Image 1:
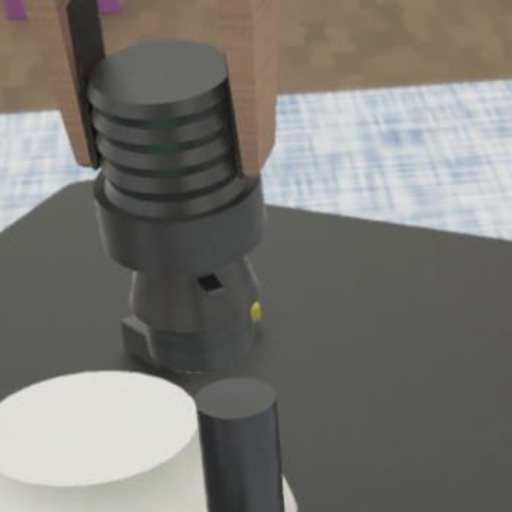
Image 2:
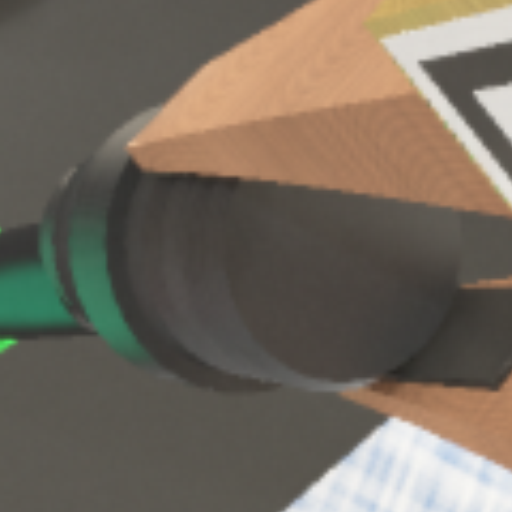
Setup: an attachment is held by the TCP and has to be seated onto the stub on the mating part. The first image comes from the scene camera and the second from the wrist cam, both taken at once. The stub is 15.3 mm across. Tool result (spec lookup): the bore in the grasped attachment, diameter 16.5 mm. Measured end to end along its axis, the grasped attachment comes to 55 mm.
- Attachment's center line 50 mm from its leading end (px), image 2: [318, 245]
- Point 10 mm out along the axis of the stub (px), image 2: [146, 266]
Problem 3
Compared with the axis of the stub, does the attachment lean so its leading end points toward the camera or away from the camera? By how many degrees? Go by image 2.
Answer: Away, 6°
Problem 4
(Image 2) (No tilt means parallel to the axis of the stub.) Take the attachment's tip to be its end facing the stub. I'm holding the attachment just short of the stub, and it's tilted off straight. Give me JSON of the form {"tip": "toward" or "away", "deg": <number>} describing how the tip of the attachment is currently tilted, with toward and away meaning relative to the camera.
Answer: {"tip": "away", "deg": 6}
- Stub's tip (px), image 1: [235, 397]
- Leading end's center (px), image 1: [202, 342]
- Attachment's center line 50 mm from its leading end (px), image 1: [165, 99]
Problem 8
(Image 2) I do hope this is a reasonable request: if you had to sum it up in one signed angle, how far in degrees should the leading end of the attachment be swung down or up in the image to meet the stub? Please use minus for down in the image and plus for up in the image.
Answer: -4°
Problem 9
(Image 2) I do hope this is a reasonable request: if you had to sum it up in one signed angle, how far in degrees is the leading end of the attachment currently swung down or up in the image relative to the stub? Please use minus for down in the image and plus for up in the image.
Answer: +4°
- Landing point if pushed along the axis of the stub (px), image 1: [207, 398]
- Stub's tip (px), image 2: [110, 271]
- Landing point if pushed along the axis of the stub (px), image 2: [78, 246]
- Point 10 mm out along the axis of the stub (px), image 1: [231, 351]
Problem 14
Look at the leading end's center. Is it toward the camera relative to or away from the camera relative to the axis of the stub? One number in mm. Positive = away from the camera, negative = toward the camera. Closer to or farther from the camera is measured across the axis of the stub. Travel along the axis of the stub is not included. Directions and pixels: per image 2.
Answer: -3.8
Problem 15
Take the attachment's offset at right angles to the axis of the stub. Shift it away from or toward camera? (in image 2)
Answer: Away
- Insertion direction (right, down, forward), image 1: [0.02, 0.85, 0.53]
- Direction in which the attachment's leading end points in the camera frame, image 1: [0.04, 0.78, 0.63]
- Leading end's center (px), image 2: [120, 238]
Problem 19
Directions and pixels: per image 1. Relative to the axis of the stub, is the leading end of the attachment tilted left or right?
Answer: Right
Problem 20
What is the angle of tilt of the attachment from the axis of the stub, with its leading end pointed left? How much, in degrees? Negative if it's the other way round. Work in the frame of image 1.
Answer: -2
